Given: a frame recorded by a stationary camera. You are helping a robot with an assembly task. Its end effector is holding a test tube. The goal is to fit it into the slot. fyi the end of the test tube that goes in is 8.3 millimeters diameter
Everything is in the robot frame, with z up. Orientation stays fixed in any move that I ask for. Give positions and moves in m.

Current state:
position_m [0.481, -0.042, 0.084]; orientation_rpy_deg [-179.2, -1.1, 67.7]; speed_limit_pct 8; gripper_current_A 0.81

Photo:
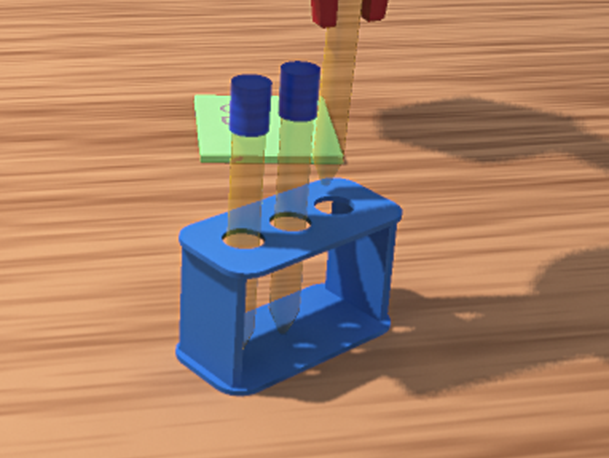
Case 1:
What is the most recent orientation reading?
[-179.2, -1.1, 67.7]
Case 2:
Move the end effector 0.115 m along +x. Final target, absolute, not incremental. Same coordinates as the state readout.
[0.596, -0.042, 0.084]
